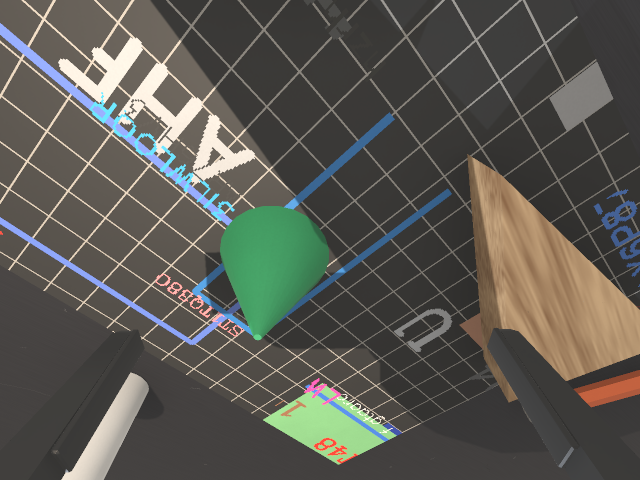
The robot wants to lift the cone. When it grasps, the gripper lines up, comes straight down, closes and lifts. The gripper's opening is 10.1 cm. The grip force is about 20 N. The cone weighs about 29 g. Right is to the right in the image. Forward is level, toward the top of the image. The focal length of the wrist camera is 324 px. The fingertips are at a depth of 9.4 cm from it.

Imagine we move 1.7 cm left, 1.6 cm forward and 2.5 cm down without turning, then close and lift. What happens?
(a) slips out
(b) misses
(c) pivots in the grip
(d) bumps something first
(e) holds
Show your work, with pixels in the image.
Open fingertips: (114, 248) and (416, 247)
Their height above the table: 3.0 cm
Way in: clear.
Between the pads: nothing. They close 0.8 cm to the side of it.
Answer: b

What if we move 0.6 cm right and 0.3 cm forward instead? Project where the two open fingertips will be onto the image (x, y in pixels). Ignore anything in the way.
(159, 330) and (512, 328)
